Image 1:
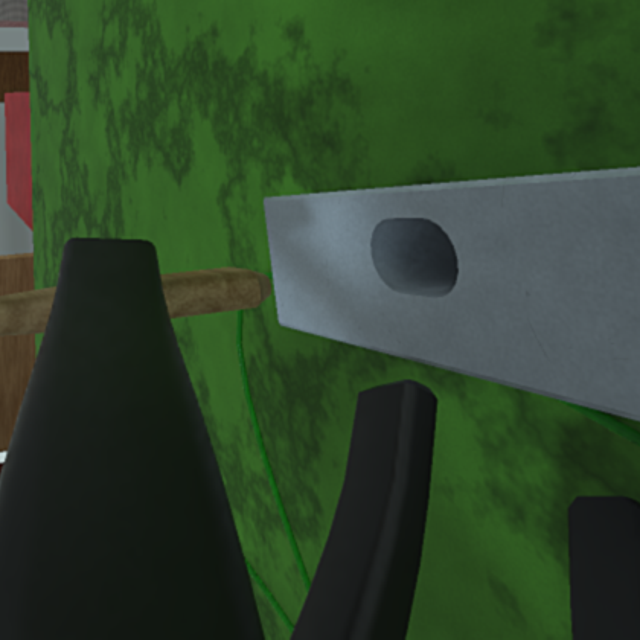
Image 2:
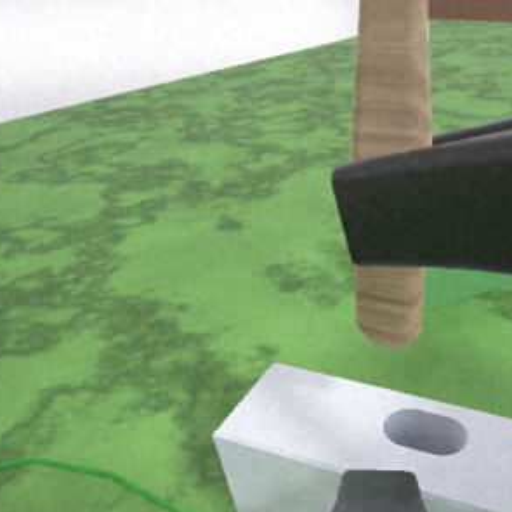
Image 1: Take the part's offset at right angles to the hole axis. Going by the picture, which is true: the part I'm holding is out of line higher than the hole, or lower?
lower

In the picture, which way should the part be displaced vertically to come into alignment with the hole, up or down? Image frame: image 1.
Up

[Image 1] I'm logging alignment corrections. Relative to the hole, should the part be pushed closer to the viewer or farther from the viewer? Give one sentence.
It should be pushed closer to the viewer.

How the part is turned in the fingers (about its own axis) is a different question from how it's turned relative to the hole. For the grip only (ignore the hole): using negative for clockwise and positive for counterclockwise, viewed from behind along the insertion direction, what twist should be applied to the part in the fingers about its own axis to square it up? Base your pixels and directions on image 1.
-21°

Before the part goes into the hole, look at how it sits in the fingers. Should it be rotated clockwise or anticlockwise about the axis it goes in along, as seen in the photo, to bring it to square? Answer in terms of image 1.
It should be rotated clockwise.
